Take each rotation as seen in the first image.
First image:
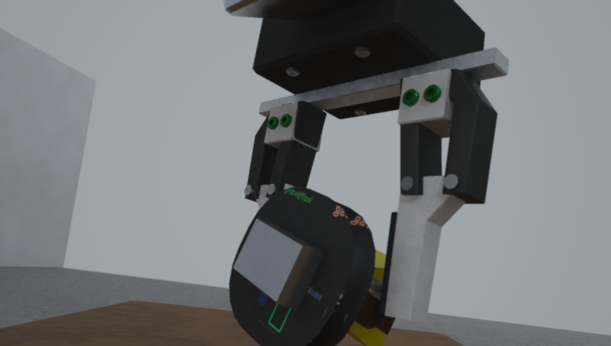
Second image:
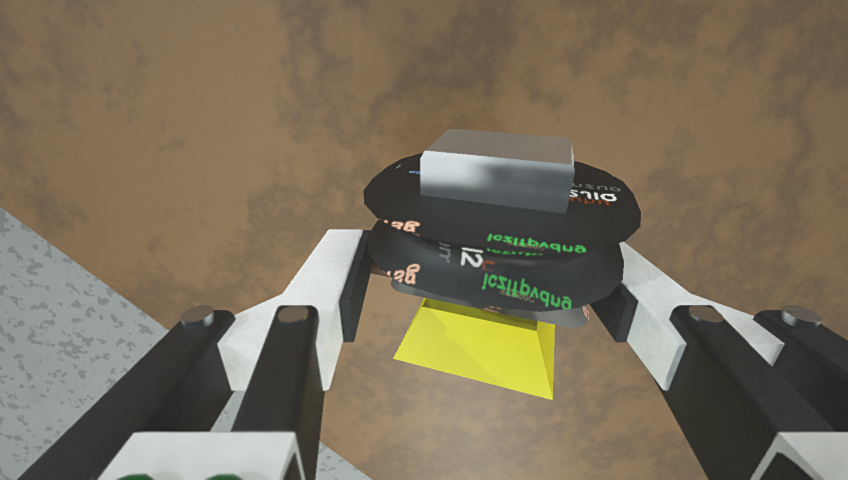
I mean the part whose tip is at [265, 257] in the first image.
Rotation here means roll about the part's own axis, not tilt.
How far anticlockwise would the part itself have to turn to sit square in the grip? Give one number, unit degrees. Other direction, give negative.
18

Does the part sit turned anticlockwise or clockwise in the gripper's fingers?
clockwise
